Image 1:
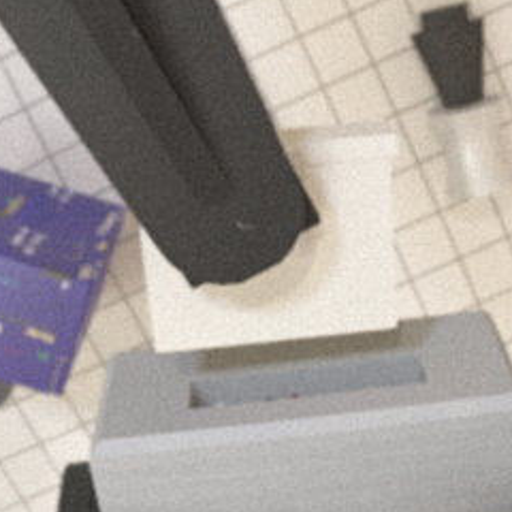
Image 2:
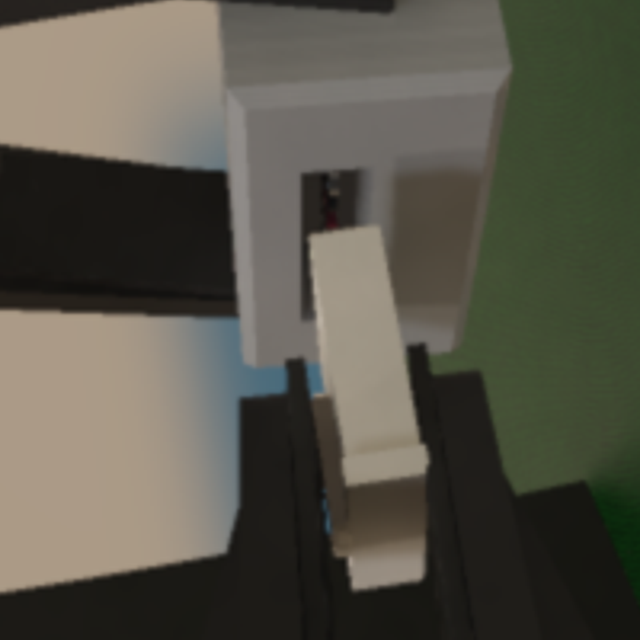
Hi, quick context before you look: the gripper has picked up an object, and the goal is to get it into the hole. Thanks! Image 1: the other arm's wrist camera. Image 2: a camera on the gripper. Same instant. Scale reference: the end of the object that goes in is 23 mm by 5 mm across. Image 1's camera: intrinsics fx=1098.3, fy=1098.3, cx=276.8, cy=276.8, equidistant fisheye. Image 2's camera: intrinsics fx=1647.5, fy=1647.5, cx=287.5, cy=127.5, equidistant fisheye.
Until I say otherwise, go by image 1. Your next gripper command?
Swing the object's rear end 2° left and 3° towards the camera, pivoting on its leading end. Turn it 3° clockwise, as seen from its rear end. Move the object 2.4 mm right. Then slide it straight in.
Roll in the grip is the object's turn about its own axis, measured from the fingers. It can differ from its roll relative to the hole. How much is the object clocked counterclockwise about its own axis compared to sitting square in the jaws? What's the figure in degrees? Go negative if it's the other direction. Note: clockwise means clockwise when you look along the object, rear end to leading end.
-2
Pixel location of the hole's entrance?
[306, 382]
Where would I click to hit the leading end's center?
[274, 331]
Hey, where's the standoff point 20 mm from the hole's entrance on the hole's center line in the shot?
[284, 193]
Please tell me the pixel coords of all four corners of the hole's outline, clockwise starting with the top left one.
[190, 381], [418, 355], [426, 382], [188, 409]
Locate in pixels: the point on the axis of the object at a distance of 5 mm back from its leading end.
[270, 283]
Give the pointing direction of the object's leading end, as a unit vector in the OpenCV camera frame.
[0.08, 0.92, 0.37]
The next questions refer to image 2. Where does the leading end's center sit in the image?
[347, 299]
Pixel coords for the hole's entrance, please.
[334, 250]
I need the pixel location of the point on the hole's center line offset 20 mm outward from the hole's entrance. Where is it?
[361, 482]
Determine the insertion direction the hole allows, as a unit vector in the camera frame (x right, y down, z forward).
[-0.08, -0.82, 0.57]
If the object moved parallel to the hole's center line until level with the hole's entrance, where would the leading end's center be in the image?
[339, 234]
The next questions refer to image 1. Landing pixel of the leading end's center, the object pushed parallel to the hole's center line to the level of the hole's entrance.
[281, 383]
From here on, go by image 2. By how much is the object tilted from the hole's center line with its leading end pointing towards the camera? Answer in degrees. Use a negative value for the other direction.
2
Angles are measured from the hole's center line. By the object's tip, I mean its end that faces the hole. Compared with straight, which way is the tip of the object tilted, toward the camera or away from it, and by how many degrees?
Toward the camera, 2°
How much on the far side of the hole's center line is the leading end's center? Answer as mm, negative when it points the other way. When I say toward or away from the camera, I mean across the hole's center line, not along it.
-2.4
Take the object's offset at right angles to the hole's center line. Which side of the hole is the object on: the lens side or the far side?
the lens side
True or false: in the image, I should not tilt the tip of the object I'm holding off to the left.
True
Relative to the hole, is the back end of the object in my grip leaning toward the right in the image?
Yes
